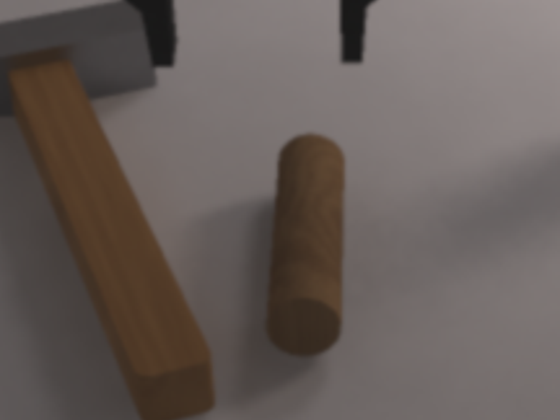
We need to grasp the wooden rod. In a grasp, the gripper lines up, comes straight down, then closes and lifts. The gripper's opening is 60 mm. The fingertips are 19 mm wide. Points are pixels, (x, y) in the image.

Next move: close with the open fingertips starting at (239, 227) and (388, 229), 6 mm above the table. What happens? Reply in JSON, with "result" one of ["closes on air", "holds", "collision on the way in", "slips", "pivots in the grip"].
{"result": "holds"}
